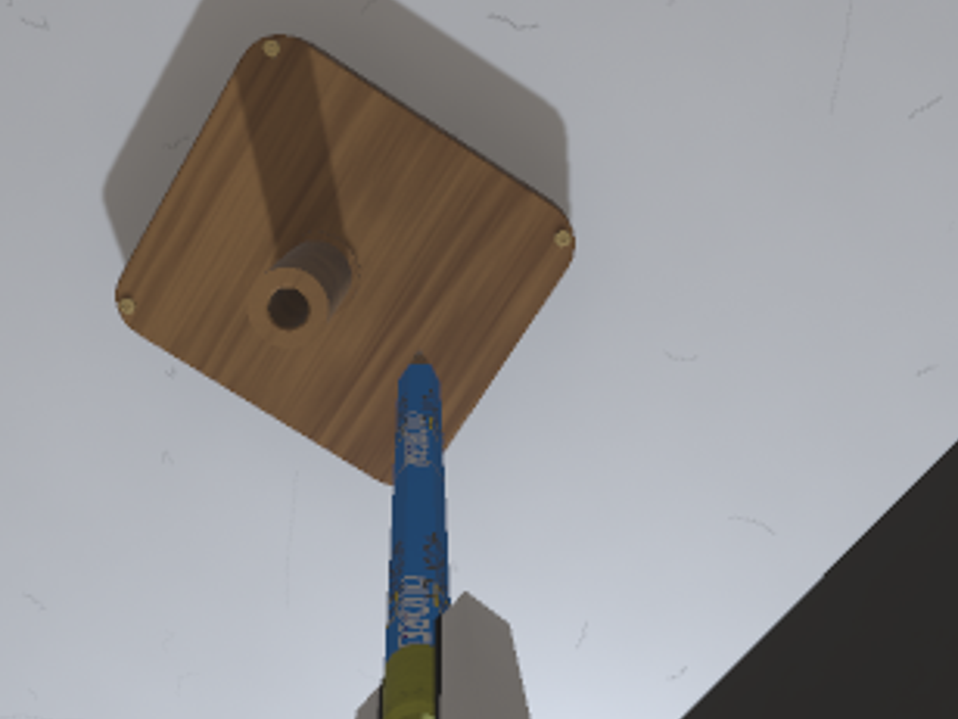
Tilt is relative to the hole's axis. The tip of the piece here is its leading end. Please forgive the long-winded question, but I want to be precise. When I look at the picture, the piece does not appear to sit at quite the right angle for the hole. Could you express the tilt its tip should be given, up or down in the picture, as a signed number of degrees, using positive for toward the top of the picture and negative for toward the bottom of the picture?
-6°

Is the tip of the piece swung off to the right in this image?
No.

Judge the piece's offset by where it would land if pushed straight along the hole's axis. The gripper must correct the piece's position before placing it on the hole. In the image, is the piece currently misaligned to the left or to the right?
To the right

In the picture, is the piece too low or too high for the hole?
It's too low in the picture.
